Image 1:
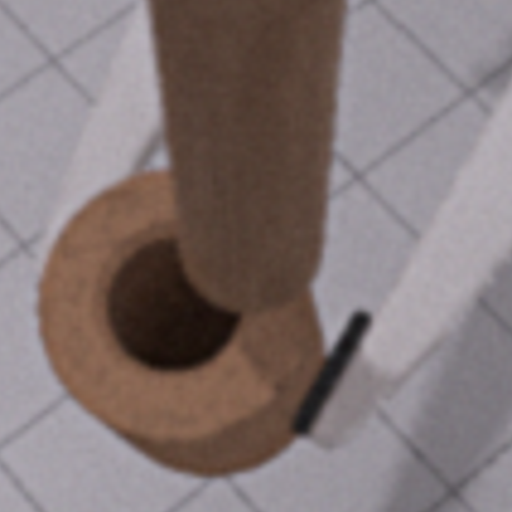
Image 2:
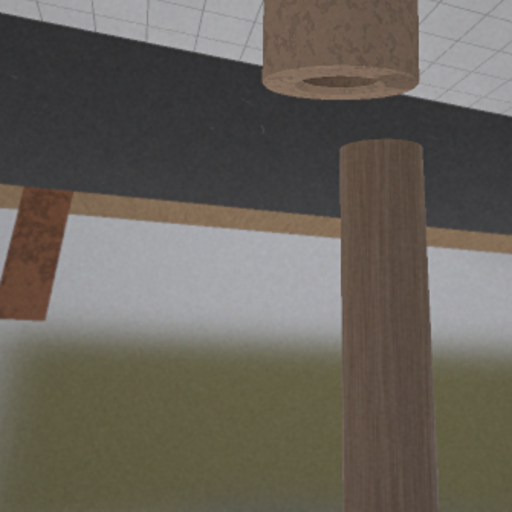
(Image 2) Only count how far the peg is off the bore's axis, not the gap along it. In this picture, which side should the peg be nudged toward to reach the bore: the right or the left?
It should be nudged toward the left.
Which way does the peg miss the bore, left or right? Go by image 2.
right
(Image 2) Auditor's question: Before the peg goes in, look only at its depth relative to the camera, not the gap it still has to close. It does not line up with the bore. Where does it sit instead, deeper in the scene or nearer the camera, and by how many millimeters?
Nearer the camera, 6.8 mm
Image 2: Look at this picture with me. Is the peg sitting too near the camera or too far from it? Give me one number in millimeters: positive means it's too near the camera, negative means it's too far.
+6.8 mm
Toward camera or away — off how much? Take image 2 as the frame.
6.8 mm toward the camera.
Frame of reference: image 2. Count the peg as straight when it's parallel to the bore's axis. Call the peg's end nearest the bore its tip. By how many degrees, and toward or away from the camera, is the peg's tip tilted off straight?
8 degrees, away from the camera.
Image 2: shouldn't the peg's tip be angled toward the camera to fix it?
yes
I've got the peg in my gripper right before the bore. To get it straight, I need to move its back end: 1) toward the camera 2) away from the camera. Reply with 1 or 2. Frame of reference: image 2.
2
